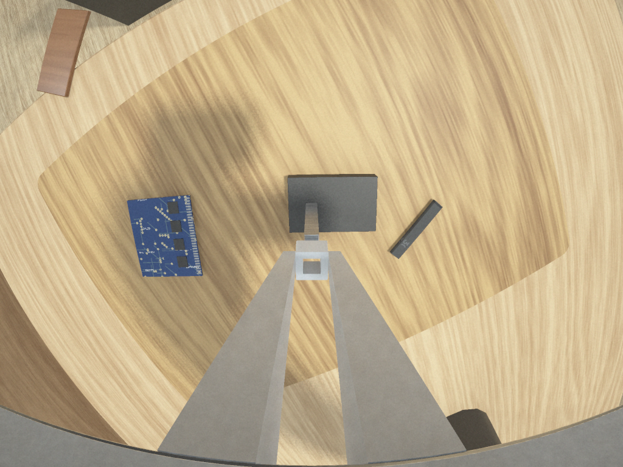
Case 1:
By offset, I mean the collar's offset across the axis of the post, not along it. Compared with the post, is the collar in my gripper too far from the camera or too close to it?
It's too far from the camera.
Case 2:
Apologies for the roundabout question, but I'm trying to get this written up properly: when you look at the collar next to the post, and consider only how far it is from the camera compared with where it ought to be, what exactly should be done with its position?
Move it closer to the camera
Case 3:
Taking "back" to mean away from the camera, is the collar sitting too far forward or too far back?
too far back
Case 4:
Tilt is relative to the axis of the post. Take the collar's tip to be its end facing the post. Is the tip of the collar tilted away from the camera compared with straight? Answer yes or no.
no
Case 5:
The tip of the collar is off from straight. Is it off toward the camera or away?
toward
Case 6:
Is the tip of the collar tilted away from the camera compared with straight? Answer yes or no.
no
